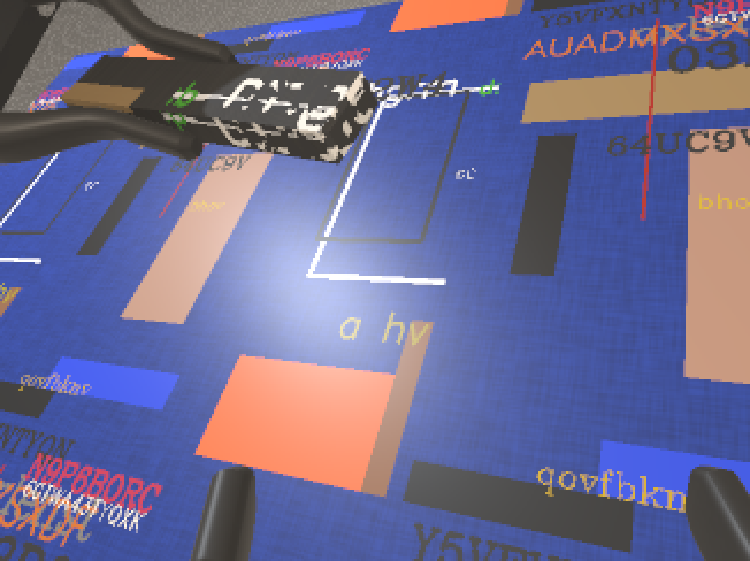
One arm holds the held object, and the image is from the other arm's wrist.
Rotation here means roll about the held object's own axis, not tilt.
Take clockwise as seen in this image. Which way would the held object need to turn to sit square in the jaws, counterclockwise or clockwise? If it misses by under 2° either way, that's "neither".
Counterclockwise

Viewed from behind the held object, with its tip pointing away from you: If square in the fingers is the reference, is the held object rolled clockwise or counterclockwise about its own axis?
Counterclockwise

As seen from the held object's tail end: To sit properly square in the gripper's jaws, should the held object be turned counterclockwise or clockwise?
Clockwise
